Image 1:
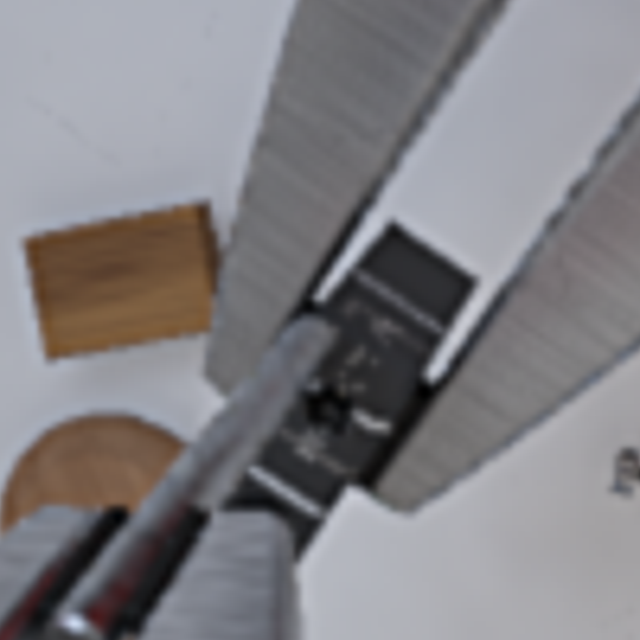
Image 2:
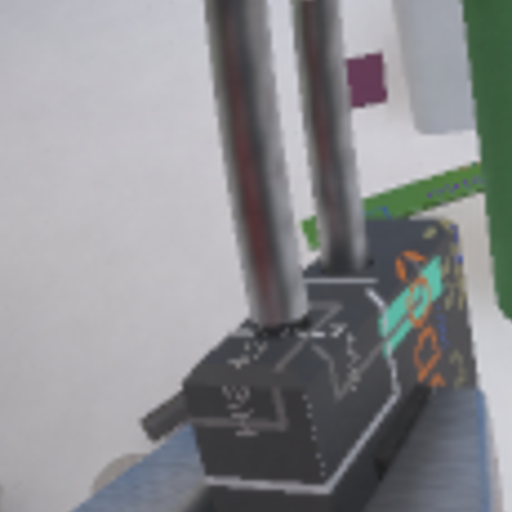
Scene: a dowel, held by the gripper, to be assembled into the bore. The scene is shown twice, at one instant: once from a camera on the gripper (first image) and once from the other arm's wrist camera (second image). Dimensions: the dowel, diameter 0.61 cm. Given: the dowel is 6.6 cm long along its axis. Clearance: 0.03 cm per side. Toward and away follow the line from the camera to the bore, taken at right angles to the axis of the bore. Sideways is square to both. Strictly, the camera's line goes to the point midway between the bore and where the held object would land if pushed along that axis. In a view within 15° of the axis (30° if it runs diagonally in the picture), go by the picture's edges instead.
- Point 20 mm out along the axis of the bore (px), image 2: (251, 147)
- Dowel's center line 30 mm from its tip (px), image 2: (236, 11)
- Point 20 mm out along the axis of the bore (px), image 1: (277, 486)
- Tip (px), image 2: (281, 318)
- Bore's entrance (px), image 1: (328, 412)
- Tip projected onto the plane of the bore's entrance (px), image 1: (325, 323)
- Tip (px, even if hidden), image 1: (312, 339)
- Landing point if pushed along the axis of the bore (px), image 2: (290, 366)
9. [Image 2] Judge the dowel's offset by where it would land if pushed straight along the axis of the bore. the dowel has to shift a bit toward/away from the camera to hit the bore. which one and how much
away, 11.6 mm
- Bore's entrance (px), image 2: (281, 325)
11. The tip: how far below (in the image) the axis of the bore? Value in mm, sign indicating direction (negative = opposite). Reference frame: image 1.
-11.5
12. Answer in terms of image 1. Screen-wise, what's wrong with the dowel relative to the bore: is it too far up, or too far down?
It's too far up on the screen.
